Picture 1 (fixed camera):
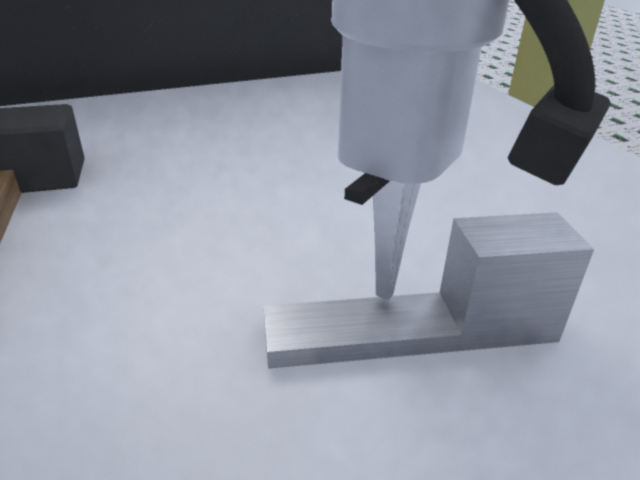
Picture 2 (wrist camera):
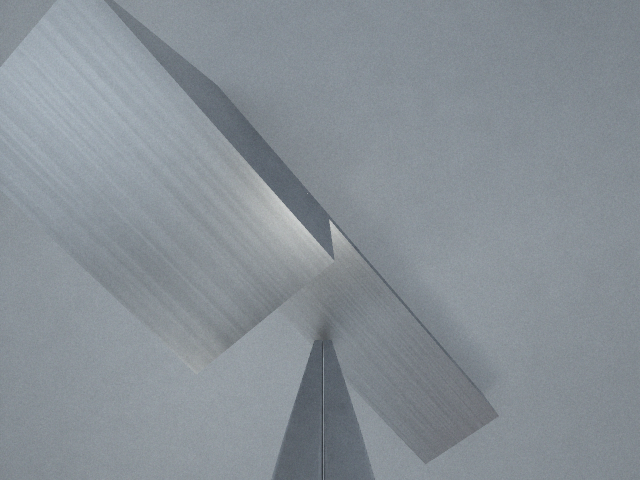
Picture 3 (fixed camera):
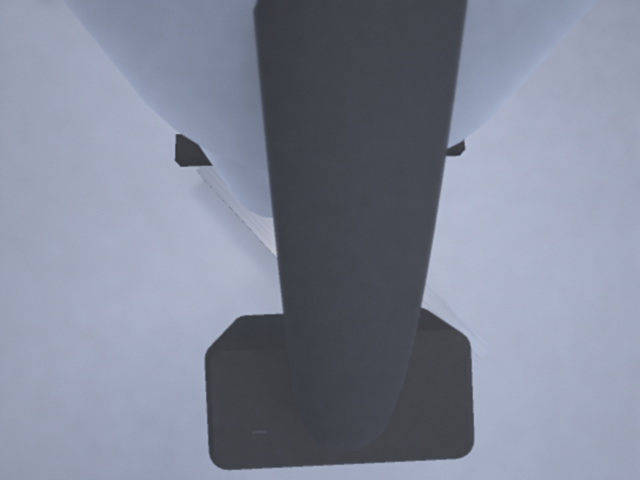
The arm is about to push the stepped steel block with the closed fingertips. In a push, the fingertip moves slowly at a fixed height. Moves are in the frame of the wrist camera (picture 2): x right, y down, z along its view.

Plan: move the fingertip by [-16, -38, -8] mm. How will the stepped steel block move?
It slides along with almost no turn.

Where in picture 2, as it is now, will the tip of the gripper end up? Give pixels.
[274, 244]

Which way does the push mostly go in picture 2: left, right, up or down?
up
